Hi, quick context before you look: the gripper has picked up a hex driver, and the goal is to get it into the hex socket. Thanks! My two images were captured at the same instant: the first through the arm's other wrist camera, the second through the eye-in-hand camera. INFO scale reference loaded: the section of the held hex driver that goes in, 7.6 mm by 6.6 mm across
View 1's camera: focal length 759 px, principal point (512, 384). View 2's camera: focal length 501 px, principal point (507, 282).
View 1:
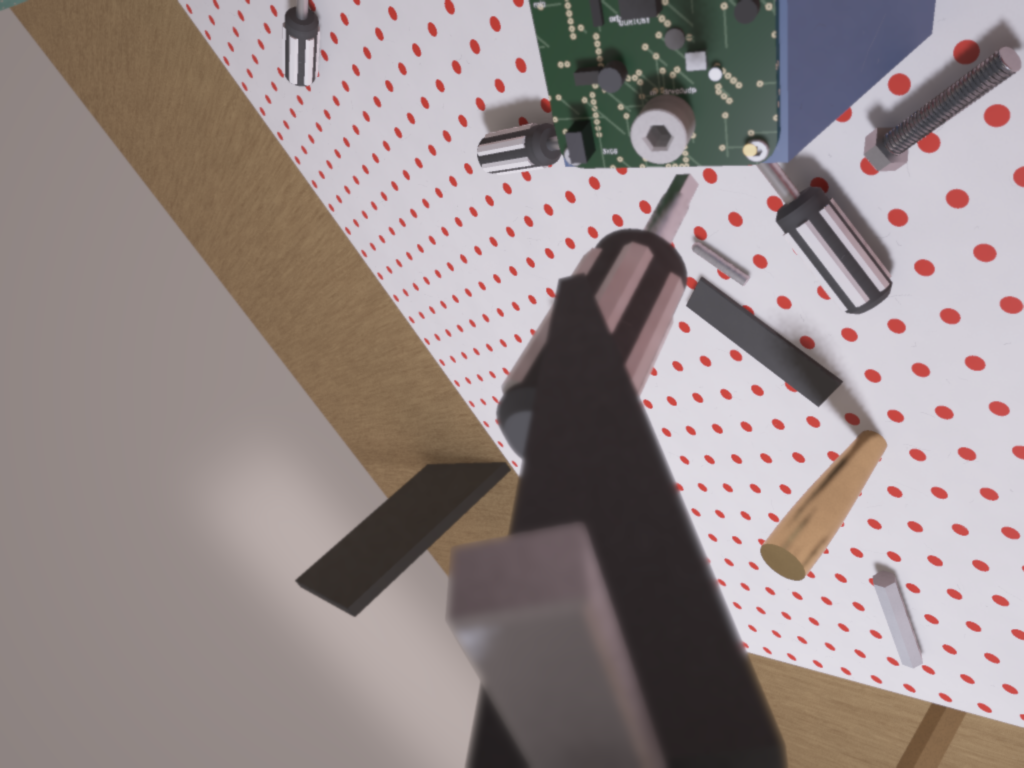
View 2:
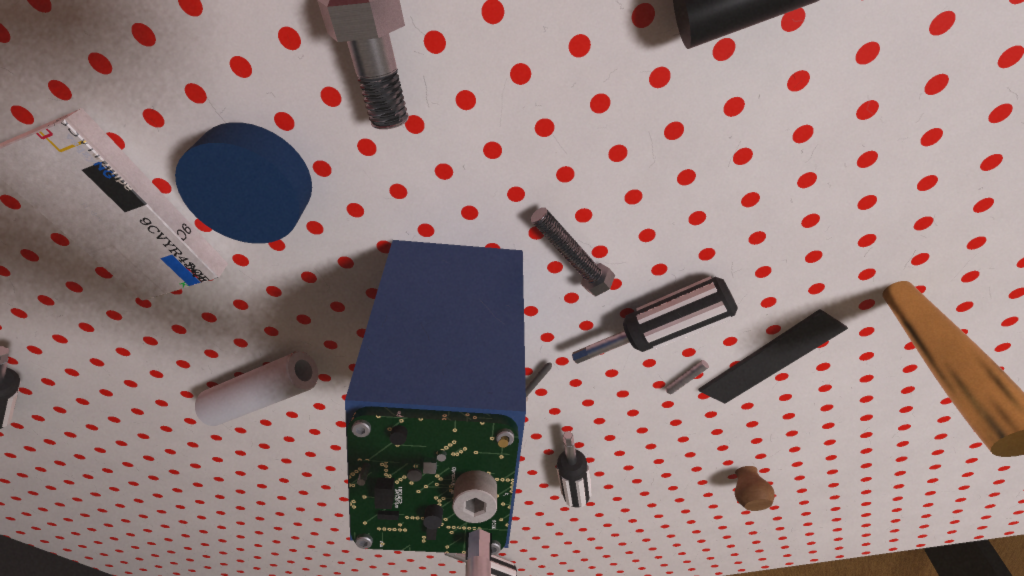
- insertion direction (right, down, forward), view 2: [-0.02, -0.39, 0.92]
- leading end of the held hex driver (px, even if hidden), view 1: (685, 184)
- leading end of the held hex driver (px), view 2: (479, 536)
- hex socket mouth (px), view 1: (657, 137)
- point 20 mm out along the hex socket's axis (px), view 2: (472, 554)
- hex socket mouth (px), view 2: (474, 507)
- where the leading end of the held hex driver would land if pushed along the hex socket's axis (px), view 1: (709, 140)
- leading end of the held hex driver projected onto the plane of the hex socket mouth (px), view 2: (481, 477)
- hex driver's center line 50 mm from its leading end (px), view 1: (624, 297)
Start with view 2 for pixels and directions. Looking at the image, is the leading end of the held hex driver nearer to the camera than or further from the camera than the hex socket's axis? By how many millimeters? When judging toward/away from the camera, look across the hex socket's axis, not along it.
nearer, 15 mm
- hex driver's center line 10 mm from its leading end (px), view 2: (478, 564)
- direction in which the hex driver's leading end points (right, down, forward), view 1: [0.41, -0.67, 0.62]
